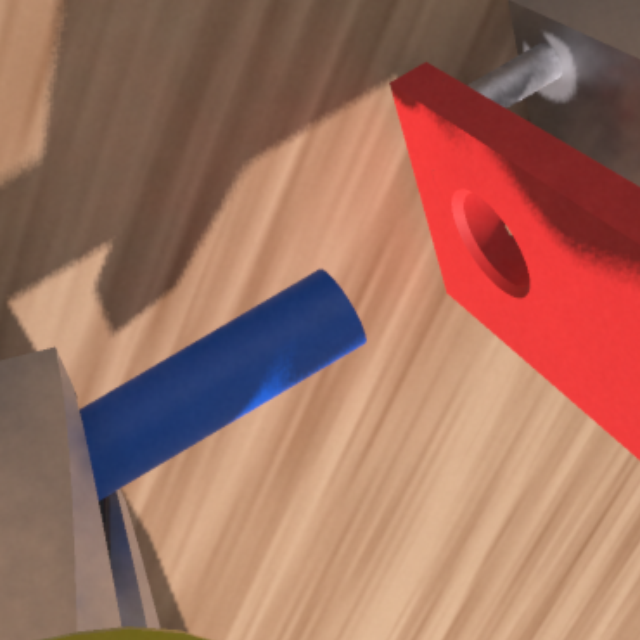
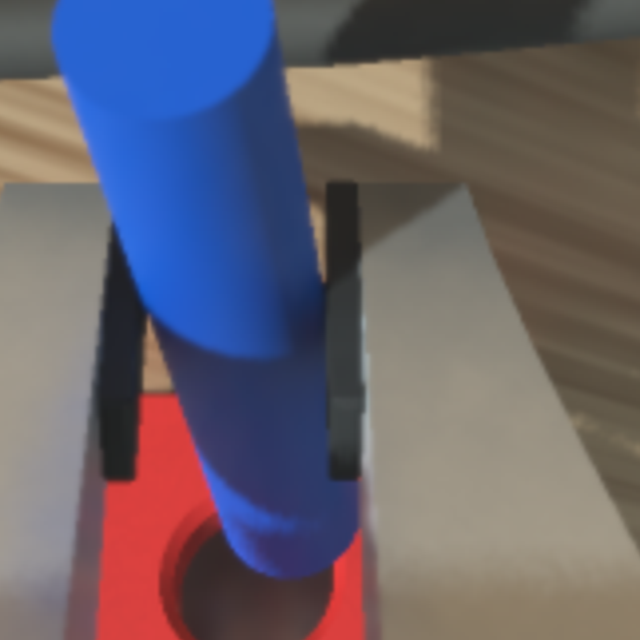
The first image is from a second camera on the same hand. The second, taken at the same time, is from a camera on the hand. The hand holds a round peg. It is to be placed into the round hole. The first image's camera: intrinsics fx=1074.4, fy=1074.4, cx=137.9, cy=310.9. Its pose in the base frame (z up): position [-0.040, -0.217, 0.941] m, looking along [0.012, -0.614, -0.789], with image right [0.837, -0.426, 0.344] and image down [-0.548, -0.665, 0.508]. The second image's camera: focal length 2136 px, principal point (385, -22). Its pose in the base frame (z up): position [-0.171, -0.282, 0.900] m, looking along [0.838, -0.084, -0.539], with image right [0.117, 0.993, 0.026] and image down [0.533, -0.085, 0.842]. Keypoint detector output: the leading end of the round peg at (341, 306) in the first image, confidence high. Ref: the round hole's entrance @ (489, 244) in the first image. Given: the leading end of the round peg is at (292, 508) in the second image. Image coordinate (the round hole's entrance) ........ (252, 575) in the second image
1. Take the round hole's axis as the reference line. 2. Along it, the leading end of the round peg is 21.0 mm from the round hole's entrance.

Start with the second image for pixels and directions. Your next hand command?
Shift the round peg 4 mm to the left and 3 mm away from the viewer. Then guide it straight in.
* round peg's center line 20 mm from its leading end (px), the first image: (197, 391)
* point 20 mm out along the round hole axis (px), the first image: (352, 325)
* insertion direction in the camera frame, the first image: [0.86, -0.50, 0.05]
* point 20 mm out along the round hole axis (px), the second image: (225, 494)
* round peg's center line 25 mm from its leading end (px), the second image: (258, 380)
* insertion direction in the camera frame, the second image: [0.05, 0.54, 0.84]
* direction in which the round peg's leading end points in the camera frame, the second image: [0.05, 0.54, 0.84]
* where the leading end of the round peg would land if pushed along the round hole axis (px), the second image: (314, 592)
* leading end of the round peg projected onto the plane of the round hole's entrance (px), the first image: (490, 218)

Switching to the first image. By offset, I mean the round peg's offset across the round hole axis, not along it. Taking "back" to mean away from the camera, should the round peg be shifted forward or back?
back
